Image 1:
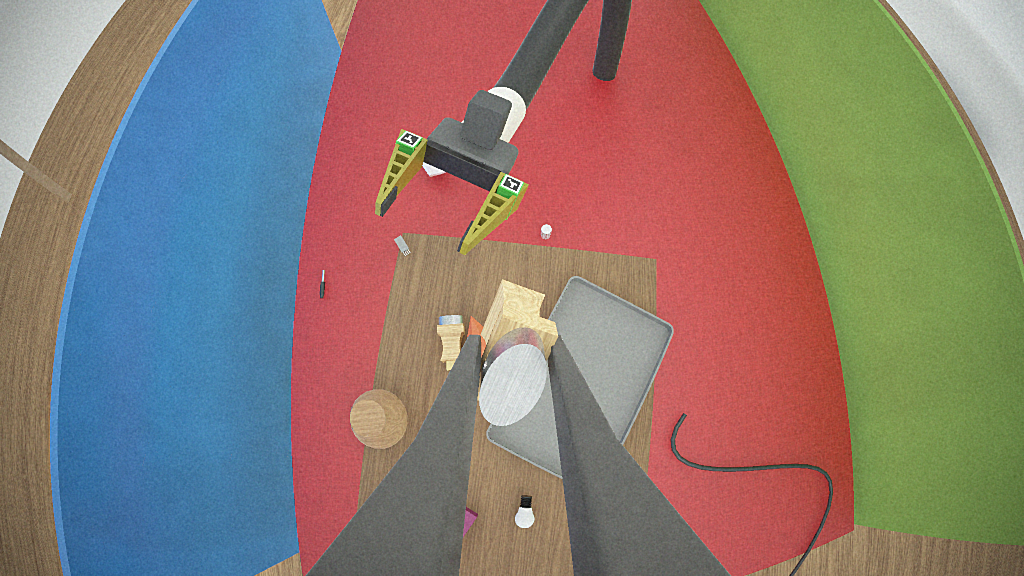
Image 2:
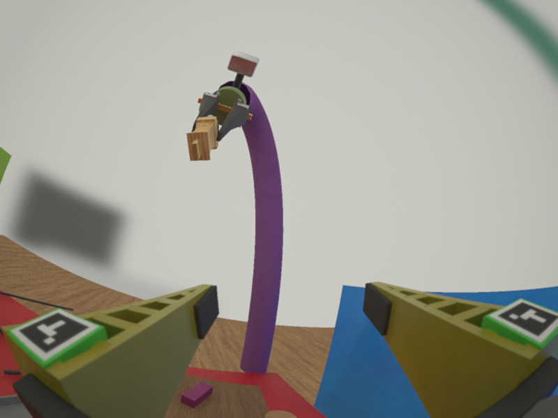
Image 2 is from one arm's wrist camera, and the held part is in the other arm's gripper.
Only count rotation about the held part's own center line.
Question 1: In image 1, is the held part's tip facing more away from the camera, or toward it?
away
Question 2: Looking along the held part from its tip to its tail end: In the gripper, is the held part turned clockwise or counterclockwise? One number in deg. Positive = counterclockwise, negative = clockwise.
21
